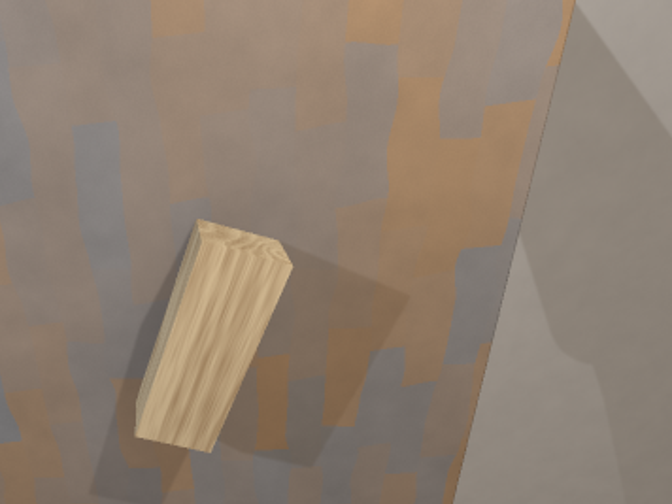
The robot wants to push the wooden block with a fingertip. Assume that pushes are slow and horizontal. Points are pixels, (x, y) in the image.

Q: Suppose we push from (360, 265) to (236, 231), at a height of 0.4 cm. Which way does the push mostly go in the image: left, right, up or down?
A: left

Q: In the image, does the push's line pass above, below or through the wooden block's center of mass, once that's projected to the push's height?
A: Above it

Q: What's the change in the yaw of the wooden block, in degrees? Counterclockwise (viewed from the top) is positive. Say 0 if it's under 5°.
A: 25
